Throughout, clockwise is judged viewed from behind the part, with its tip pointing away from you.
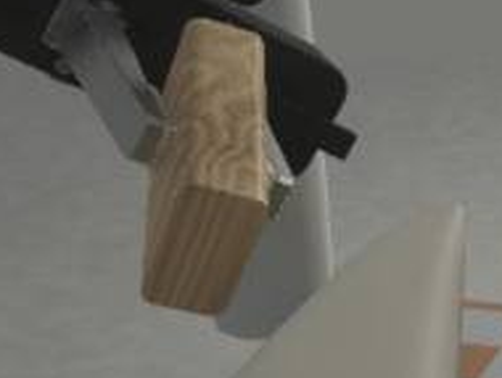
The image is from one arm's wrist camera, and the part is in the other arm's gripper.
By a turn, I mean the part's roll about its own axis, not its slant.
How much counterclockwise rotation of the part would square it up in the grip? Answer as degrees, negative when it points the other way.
12

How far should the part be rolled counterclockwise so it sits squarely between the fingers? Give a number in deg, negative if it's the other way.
12
